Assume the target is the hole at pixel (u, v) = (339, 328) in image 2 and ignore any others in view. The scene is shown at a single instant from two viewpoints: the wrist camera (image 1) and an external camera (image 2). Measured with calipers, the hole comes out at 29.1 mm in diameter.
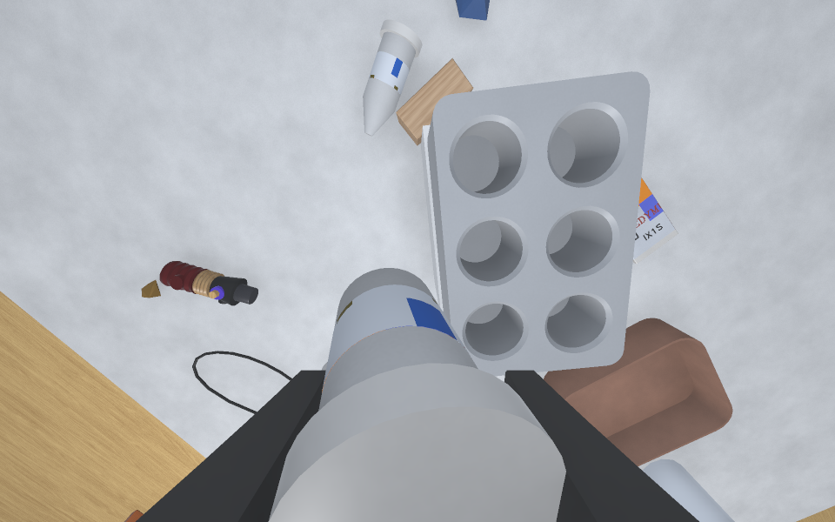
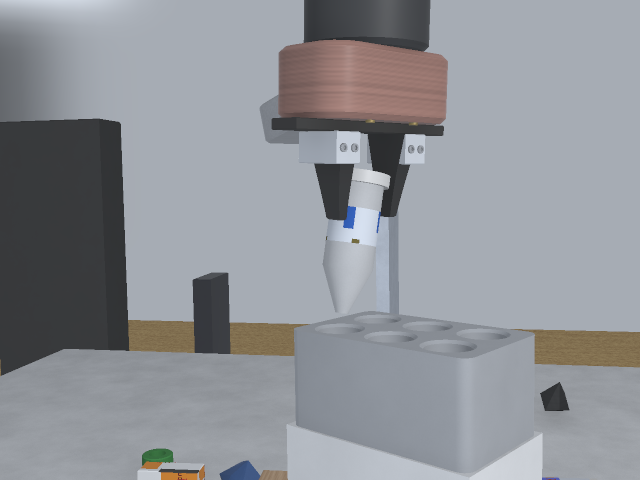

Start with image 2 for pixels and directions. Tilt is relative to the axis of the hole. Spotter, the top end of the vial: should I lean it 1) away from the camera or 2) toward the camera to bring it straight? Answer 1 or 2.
2
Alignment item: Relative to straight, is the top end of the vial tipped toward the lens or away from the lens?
The top end is tipped 7.1° away from the lens.
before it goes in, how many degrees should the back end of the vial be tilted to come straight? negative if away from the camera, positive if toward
+7.1°
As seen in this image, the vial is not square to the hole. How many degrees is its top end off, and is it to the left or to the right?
8.4 degrees, to the right
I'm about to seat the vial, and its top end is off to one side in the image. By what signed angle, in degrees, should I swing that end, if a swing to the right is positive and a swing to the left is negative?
-8.4°
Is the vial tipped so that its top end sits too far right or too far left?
right
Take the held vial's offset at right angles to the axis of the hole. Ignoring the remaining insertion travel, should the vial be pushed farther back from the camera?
Yes.
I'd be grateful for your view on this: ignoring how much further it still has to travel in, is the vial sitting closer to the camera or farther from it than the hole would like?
closer
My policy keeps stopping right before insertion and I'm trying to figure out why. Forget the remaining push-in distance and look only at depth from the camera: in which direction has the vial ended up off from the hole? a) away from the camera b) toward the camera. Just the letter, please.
b
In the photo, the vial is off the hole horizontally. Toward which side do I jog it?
The left side
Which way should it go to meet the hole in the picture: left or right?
Left
